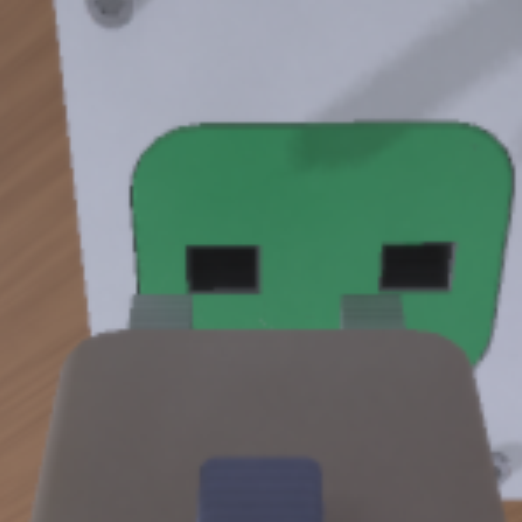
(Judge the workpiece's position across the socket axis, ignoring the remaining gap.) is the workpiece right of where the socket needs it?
no

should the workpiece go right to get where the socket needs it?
yes

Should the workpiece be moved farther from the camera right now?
Yes

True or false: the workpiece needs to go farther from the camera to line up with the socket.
True

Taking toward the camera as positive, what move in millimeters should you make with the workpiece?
-1.7 mm
